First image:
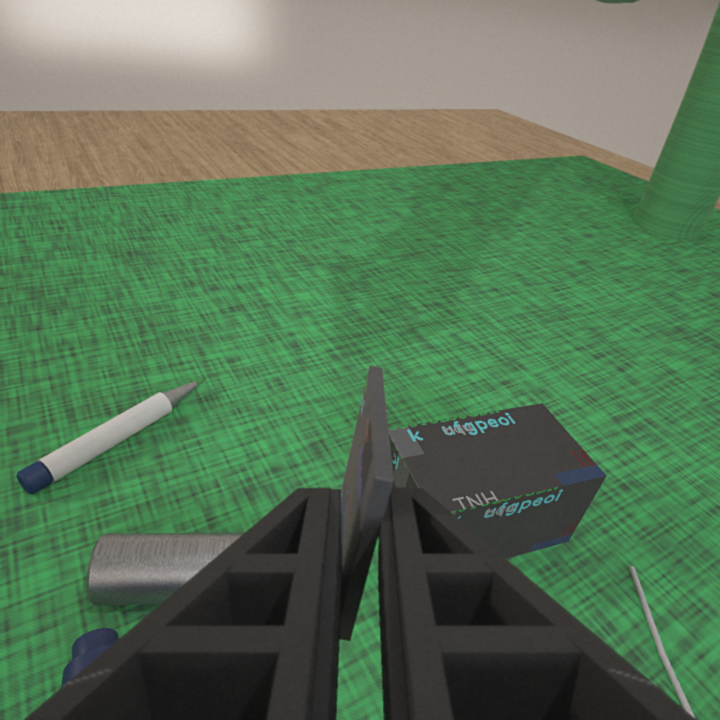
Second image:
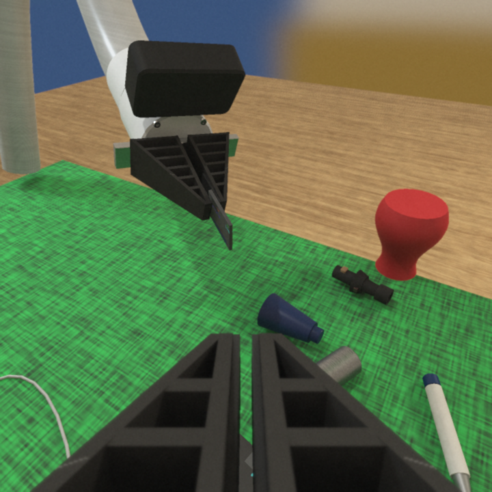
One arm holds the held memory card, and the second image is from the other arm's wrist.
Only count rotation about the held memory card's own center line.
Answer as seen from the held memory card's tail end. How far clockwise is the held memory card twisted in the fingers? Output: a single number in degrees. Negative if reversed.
+12
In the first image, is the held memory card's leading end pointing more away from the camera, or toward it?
away
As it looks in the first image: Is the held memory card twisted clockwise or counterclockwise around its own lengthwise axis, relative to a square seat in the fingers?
clockwise
